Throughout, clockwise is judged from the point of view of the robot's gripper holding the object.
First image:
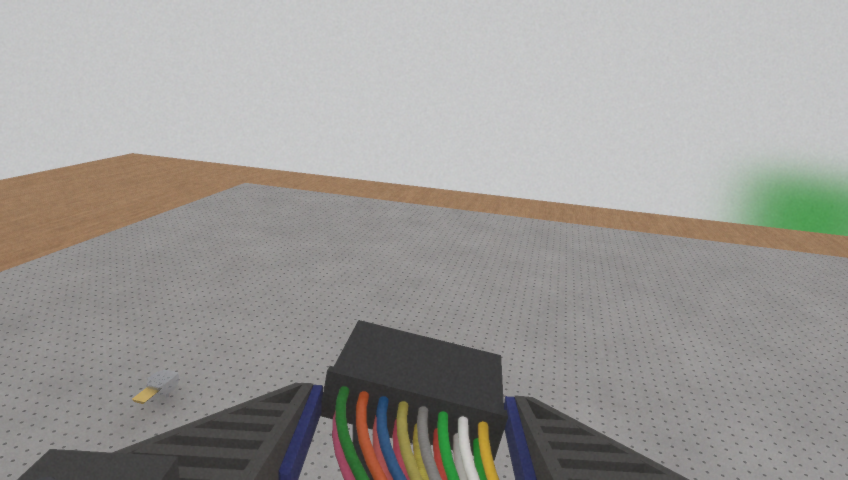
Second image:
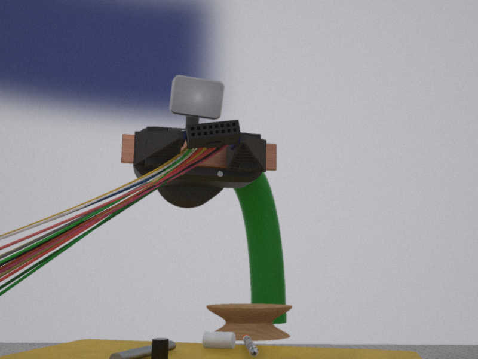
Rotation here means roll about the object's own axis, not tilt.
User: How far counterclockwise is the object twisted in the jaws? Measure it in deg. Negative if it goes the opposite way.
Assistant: -8.6
